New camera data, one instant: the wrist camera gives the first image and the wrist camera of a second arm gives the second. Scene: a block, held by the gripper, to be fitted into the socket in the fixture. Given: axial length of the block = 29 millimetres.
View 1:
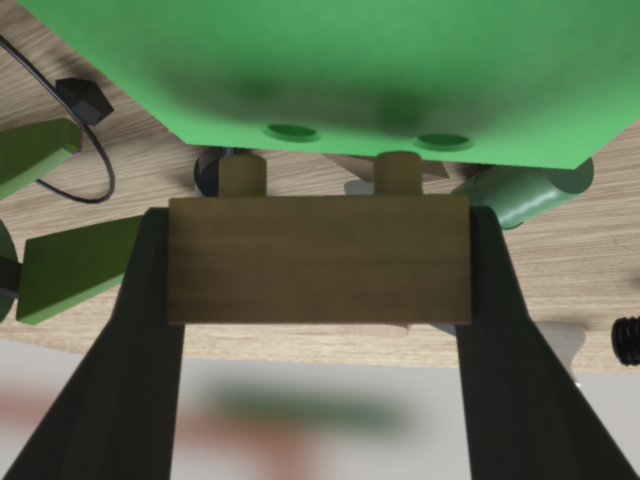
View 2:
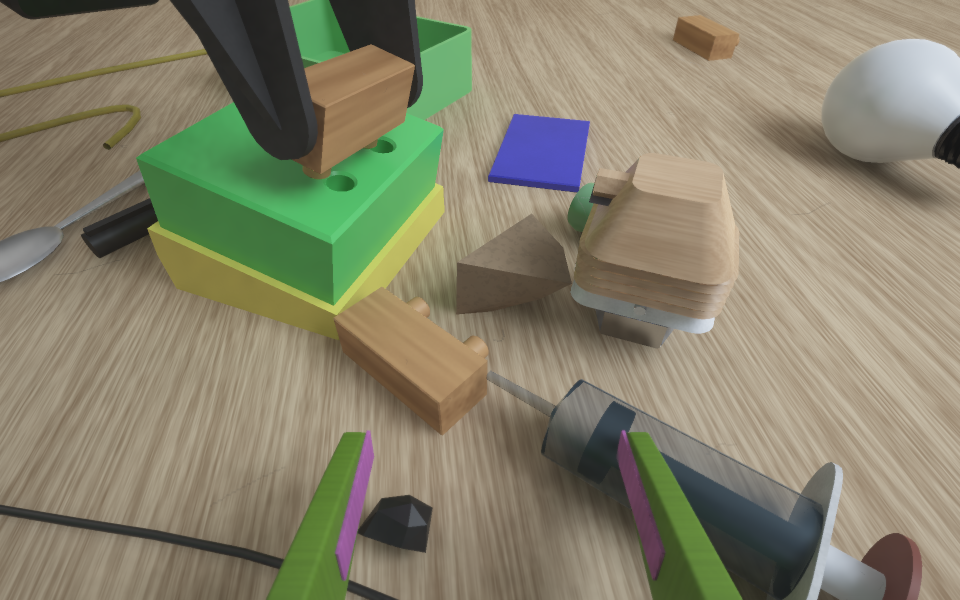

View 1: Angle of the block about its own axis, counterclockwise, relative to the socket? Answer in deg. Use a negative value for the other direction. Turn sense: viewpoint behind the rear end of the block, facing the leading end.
-3
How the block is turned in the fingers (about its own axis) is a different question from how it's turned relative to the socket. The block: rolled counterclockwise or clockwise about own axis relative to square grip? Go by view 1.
counterclockwise
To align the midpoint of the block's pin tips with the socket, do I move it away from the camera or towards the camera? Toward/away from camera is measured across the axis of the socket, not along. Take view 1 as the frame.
away
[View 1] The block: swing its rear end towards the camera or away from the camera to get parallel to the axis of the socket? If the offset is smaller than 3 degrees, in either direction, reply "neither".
neither
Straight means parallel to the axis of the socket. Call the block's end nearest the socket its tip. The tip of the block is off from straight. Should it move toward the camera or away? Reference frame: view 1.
away
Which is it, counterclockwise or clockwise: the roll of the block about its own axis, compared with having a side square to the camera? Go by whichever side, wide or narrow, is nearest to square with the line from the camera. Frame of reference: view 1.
counterclockwise
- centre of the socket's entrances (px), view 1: [365, 138]
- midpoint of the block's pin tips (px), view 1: [319, 156]
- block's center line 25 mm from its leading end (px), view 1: [320, 300]
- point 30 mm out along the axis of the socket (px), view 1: [350, 306]
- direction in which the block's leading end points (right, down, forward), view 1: [0.00, -1.00, 0.08]
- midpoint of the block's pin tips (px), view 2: [342, 157]
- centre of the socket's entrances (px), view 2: [361, 161]
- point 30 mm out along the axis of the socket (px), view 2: [364, 77]
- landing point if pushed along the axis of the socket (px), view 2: [342, 168]
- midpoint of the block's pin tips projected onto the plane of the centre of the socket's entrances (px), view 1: [322, 131]
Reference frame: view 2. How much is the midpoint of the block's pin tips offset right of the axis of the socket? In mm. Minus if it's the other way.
-6
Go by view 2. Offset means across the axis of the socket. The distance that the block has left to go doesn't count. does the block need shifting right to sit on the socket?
yes
